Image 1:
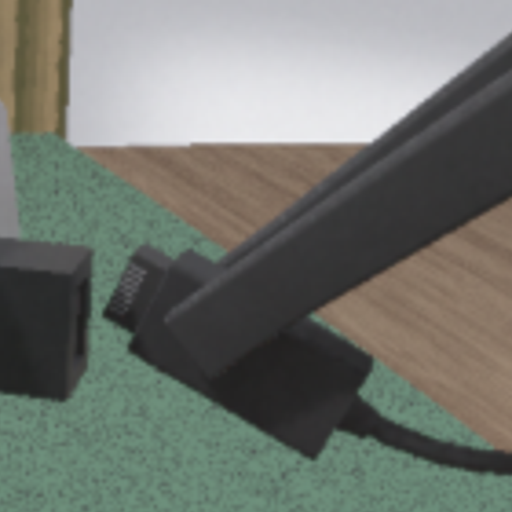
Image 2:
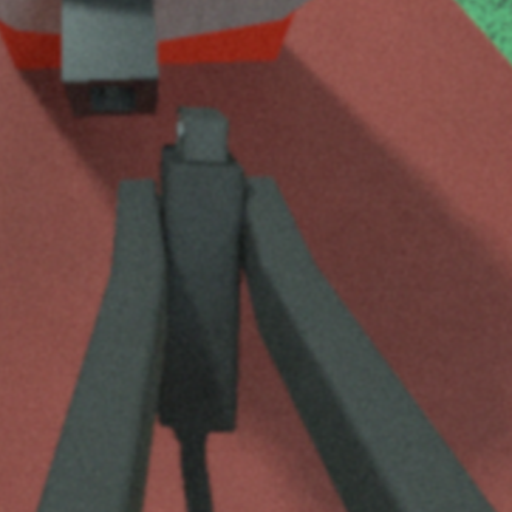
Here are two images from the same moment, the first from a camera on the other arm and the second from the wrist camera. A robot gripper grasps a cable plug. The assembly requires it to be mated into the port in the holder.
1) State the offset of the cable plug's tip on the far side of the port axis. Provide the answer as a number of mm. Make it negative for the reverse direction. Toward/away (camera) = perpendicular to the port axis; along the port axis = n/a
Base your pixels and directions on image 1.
13.8
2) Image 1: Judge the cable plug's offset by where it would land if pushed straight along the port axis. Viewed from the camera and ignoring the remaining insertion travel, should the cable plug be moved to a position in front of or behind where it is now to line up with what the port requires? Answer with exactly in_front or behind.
in_front
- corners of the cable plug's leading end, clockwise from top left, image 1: (134, 249), (145, 241), (111, 307), (99, 317)
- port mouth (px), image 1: (80, 323)
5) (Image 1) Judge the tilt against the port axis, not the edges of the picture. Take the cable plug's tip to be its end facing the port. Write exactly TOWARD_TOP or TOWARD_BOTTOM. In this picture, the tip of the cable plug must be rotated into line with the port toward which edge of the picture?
TOWARD_BOTTOM
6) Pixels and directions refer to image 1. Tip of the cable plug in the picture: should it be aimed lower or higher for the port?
lower
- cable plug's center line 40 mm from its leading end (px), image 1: (304, 385)
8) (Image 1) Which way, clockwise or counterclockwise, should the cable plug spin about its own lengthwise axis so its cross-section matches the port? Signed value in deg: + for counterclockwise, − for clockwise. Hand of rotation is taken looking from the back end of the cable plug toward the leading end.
2.4
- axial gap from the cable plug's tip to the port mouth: 4.3 mm
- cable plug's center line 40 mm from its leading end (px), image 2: (193, 346)
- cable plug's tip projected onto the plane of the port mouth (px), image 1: (101, 276)
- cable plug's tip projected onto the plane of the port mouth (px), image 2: (199, 89)
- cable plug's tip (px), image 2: (201, 112)
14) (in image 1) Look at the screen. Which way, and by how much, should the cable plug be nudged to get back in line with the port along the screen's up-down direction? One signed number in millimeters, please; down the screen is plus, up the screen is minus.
+9.2 mm
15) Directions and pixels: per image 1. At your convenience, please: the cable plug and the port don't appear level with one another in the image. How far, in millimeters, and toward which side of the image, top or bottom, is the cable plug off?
Toward the top, 9.2 mm
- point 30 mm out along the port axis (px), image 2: (118, 272)
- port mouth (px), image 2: (112, 98)
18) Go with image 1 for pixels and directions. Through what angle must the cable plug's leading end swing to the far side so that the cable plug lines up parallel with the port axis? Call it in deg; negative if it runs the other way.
2.5
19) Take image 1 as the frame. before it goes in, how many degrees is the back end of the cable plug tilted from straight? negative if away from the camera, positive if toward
-2.5°
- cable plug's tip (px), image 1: (122, 279)
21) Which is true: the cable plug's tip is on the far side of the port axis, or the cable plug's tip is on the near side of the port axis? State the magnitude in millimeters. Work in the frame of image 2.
near side, 3.6 mm
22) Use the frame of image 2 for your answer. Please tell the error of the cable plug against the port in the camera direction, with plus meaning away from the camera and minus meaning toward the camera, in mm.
-3.6 mm
